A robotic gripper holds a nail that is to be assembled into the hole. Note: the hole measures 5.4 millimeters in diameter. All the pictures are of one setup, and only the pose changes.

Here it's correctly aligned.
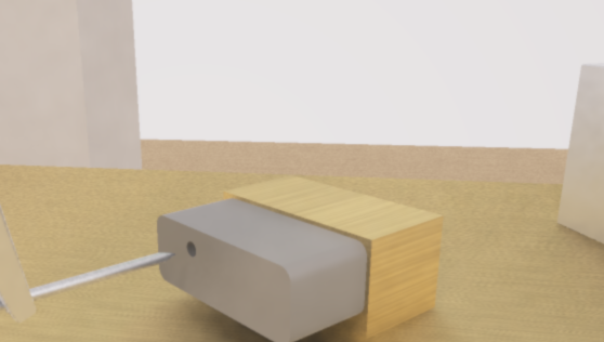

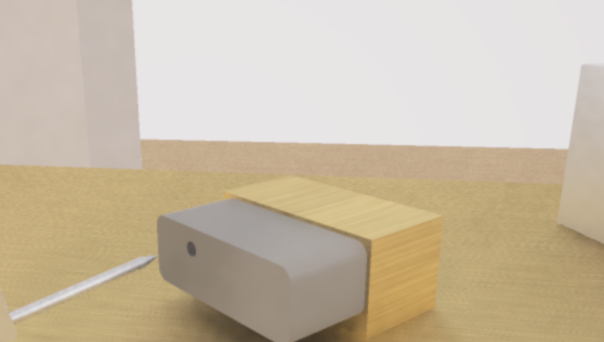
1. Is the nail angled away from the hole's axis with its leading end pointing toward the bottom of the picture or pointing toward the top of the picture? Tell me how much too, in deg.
6.8° up

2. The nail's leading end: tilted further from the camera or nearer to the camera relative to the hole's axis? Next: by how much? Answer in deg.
3.2° nearer

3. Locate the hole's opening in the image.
(191, 249)

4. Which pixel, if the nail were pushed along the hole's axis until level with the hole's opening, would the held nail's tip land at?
(191, 246)
